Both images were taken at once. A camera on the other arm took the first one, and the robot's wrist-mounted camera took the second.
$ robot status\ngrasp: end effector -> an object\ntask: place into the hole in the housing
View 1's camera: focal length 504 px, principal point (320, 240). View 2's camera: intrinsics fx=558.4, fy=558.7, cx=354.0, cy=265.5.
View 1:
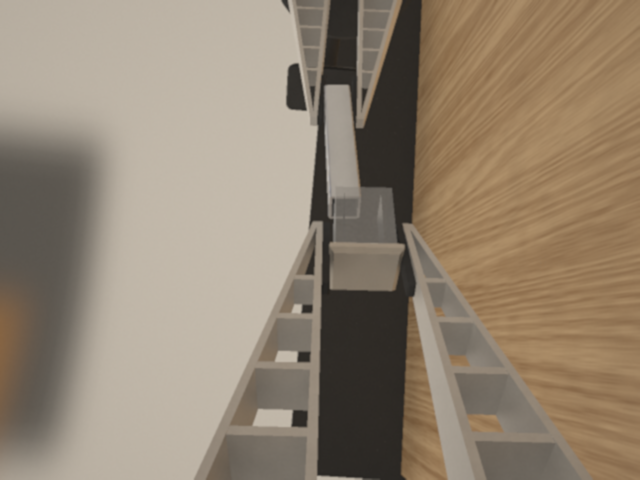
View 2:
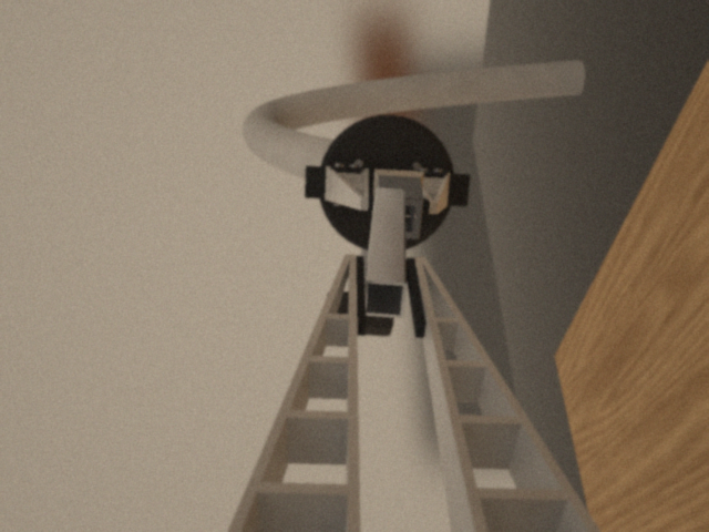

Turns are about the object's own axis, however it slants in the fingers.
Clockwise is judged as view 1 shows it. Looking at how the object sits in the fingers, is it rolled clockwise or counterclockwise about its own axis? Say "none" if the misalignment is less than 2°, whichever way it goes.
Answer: none

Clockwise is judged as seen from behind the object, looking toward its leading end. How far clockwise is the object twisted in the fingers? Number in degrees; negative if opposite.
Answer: 0
